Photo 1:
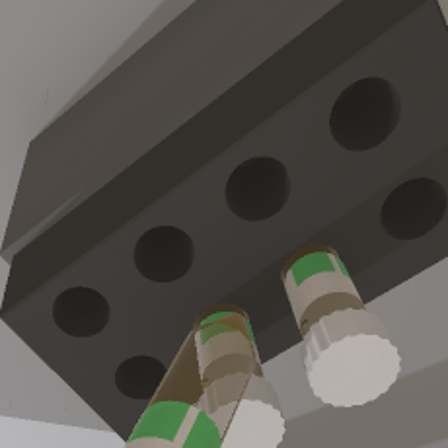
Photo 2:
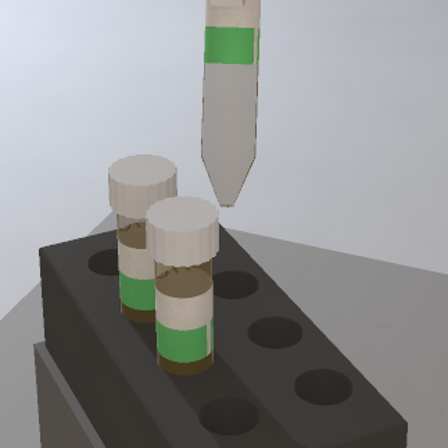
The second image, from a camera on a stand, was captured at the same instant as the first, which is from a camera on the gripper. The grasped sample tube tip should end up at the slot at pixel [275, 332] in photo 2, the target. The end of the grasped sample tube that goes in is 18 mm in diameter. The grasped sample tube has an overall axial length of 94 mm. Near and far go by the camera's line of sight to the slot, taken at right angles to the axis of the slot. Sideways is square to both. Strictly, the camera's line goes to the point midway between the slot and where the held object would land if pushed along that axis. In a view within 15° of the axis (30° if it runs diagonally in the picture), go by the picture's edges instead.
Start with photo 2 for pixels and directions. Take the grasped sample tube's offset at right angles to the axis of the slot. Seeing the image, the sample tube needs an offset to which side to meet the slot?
The right
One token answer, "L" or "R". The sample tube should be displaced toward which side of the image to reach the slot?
R
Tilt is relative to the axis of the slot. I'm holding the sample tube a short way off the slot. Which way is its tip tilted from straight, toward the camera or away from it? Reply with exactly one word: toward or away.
toward
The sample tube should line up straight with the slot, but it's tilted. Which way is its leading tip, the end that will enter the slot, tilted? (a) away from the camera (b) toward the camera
b
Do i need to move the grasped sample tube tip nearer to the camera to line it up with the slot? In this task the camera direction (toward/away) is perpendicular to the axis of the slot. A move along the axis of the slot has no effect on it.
Yes
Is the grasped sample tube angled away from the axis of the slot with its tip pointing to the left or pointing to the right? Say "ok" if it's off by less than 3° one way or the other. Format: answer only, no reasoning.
ok
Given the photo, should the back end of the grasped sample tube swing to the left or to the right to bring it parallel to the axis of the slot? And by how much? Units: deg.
Left, 2.0°
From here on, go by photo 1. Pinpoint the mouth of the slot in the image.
(258, 189)
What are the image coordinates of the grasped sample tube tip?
(236, 320)
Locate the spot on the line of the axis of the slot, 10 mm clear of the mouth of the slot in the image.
(263, 204)
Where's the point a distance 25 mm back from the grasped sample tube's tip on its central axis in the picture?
(208, 376)
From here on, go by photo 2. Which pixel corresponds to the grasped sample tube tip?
(226, 206)
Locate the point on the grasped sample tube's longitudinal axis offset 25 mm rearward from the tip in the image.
(229, 129)
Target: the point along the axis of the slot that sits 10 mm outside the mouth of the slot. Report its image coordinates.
(275, 306)
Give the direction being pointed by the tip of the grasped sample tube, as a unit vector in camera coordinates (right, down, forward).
[-0.03, 1.00, -0.01]
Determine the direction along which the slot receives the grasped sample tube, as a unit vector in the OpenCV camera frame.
[0.01, 0.93, 0.37]
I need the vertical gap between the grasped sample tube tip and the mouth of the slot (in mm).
40.1 mm
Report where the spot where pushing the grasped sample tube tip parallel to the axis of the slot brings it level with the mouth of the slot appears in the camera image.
(227, 310)
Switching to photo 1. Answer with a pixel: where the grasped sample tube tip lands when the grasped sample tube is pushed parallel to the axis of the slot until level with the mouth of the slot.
(219, 249)
